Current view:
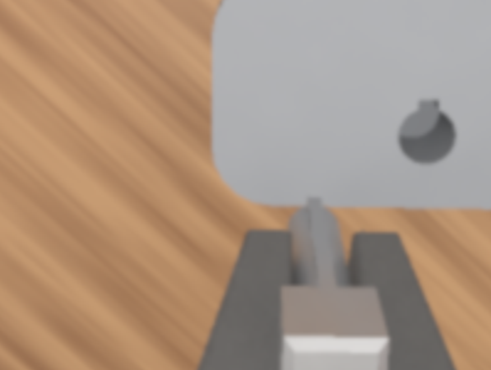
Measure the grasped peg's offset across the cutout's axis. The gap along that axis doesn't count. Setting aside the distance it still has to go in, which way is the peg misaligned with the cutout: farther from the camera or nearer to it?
Farther
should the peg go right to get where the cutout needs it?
yes
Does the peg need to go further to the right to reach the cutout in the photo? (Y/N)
Y
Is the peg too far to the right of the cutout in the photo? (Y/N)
N
